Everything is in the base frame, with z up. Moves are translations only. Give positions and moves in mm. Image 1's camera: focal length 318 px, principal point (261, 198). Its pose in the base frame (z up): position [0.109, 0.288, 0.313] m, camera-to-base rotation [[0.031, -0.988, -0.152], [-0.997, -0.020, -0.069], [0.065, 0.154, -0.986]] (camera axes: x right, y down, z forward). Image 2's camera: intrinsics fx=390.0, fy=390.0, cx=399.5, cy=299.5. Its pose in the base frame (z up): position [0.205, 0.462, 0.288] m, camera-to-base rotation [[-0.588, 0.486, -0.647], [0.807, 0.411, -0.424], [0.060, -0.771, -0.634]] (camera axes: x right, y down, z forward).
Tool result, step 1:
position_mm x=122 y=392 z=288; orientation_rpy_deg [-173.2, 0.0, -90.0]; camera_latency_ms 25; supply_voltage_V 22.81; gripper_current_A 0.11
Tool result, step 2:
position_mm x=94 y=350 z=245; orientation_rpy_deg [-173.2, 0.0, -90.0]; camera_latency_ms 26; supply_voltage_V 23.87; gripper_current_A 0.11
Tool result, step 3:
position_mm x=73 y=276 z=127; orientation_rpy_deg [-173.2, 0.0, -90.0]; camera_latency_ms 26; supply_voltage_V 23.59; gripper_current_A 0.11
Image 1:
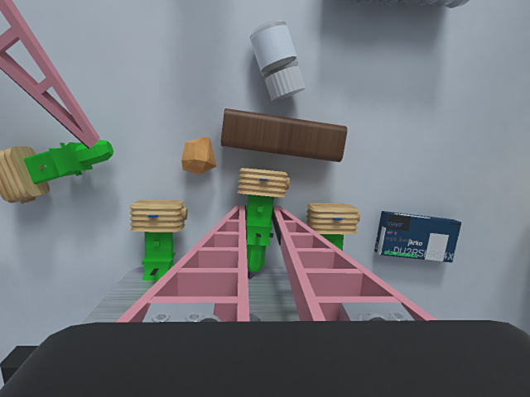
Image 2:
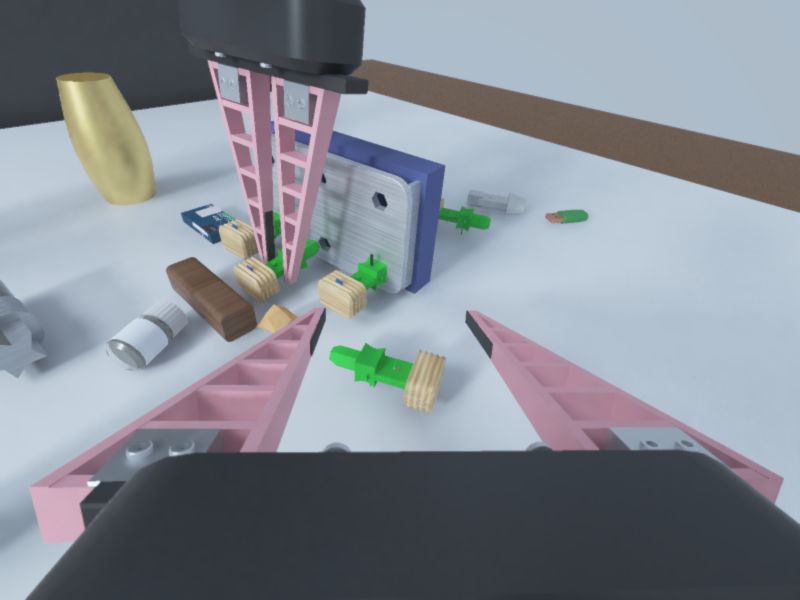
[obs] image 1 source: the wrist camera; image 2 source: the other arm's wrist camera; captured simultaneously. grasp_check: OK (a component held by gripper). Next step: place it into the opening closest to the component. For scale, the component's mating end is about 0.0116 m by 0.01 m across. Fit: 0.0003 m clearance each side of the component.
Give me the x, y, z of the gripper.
x=73 y=276 z=127
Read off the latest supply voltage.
23.59 V
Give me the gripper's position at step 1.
x=122 y=392 z=288
